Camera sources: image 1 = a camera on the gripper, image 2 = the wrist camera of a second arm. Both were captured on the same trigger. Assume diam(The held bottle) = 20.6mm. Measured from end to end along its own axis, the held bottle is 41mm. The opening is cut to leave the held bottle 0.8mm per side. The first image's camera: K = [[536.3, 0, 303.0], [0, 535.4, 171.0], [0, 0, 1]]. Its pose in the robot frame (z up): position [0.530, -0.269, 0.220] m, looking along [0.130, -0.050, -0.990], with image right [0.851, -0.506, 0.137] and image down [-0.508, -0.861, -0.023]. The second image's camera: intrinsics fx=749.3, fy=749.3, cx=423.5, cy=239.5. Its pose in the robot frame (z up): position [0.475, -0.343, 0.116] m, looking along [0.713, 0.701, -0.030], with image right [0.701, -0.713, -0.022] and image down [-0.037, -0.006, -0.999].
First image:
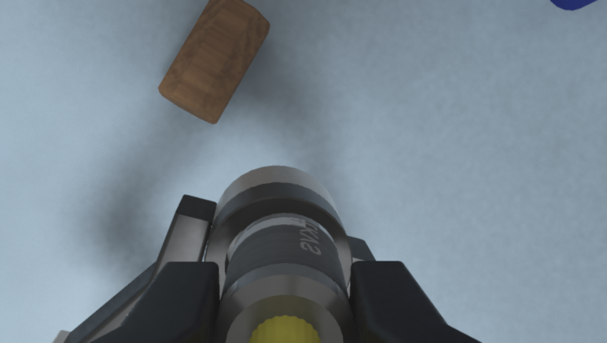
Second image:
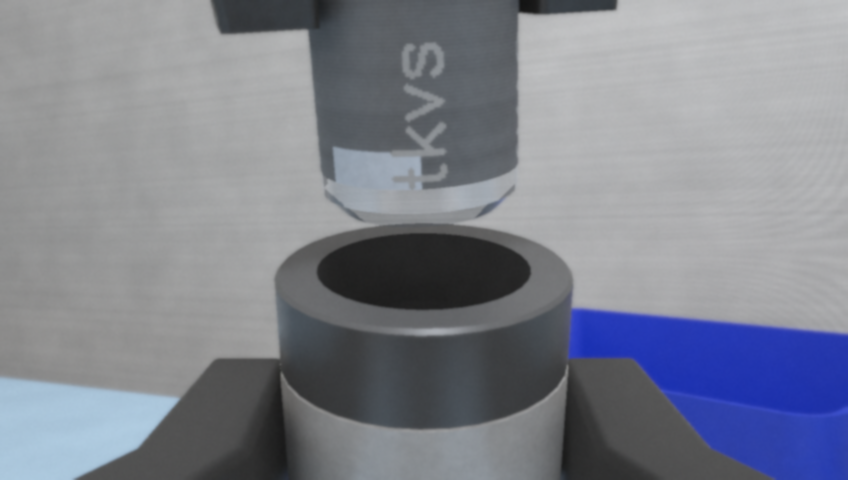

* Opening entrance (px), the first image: (279, 267)
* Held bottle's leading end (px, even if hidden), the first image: (285, 259)
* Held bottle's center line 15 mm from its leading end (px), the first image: (284, 298)
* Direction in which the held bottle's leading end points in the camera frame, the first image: [-0.03, -0.27, 0.96]
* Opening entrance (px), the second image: (423, 266)
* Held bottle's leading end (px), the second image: (421, 202)
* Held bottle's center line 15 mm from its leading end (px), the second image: (414, 59)
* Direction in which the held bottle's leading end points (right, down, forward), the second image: [0.04, 0.94, 0.34]
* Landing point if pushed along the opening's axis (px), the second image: (421, 252)
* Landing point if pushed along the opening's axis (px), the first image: (283, 247)
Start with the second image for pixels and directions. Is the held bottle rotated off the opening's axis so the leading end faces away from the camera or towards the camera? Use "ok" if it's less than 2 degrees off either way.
ok
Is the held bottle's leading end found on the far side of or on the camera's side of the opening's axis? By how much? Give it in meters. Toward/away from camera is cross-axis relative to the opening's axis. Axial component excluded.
0.0044 m to the far side
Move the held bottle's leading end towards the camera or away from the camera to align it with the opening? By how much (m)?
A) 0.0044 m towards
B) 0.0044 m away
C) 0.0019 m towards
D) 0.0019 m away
A
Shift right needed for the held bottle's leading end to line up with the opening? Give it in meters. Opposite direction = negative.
0.0003
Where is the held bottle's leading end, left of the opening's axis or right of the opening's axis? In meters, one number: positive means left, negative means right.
0.0003
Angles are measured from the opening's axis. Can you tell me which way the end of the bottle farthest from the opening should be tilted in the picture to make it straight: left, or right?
Right
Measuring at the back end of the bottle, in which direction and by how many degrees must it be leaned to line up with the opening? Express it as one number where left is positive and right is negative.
-2°
